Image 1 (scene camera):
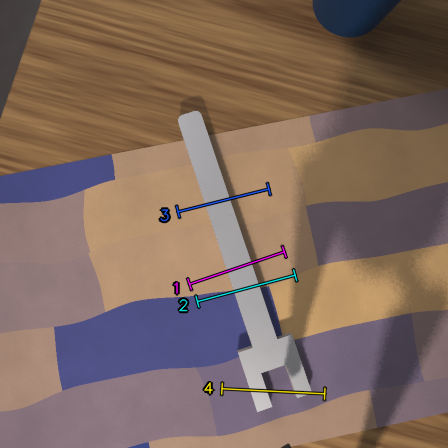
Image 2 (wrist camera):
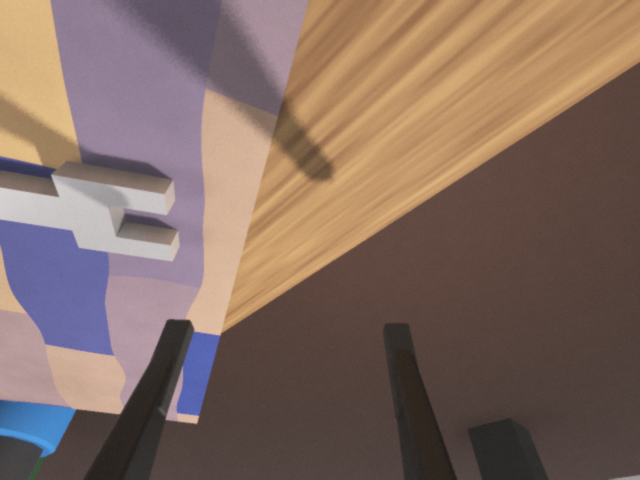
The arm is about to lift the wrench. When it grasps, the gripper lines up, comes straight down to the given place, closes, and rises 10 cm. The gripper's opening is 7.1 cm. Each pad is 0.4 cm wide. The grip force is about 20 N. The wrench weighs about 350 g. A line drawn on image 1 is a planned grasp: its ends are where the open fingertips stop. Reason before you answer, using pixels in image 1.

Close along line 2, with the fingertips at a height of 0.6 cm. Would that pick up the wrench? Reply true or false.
Open fingertips: [197, 301] and [295, 275]
Way in: clear.
The fingers overlap it by 0.4 cm from their tips.
Width at the pads: 1.7 cm
Once gripped, the pads press on it head-on.
Weight: about 350 g
Center of mass: [238, 265], 1.7 cm horizontally from the middle of where it's gripped
The pads can hold that.
Answer: true
